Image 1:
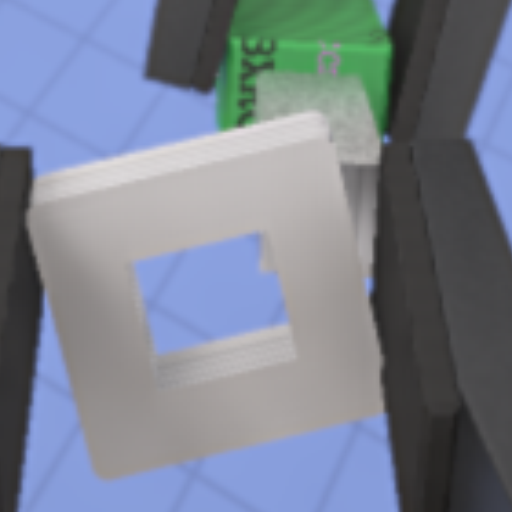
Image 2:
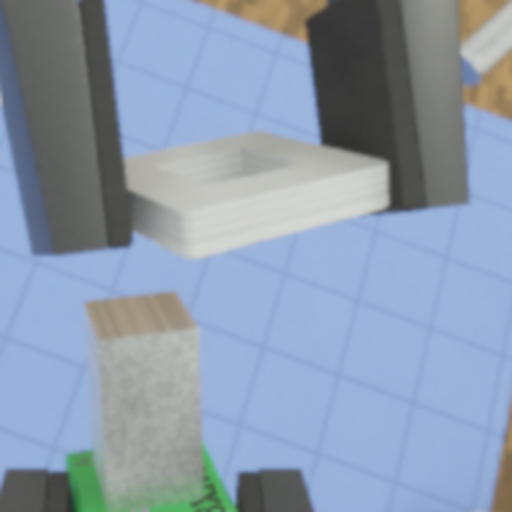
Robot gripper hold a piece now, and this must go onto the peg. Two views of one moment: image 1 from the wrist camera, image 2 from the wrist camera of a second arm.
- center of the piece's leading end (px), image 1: (209, 277)
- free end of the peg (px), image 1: (323, 219)
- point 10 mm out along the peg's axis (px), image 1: (334, 278)
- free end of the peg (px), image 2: (138, 314)
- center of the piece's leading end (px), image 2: (229, 207)
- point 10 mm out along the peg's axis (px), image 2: (134, 228)
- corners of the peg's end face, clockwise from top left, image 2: (83, 301), (175, 290), (199, 327), (97, 340)
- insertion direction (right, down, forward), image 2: [0.04, 0.96, 0.27]
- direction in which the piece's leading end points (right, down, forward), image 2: [0.09, 0.96, 0.25]
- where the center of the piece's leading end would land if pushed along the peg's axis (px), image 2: (231, 304)
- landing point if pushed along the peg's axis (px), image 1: (208, 209)
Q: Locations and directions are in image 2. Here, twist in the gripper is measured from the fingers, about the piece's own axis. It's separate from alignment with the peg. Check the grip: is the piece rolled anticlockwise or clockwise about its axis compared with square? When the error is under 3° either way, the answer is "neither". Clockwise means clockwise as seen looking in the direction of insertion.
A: anticlockwise
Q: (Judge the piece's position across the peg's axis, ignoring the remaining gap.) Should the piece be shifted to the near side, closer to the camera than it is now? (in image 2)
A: Yes
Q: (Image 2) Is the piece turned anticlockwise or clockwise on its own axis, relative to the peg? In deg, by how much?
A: anticlockwise, 16°
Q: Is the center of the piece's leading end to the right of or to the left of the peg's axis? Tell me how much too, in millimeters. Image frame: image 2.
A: right, 10.3 mm
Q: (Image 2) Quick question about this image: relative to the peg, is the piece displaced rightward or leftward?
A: It's displaced rightward.
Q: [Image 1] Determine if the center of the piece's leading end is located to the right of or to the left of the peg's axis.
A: left
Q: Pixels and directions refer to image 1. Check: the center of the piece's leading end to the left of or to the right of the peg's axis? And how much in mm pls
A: left, 10.3 mm
